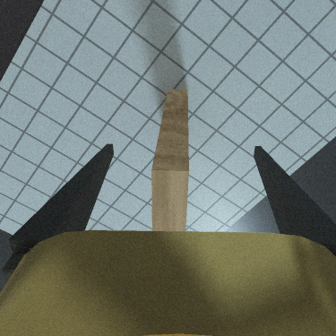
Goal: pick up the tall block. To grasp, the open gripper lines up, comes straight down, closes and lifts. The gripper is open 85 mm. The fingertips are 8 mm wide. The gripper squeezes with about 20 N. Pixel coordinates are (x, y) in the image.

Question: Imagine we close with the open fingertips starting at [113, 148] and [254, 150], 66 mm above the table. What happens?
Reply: It's held firmly, and lifts cleanly.
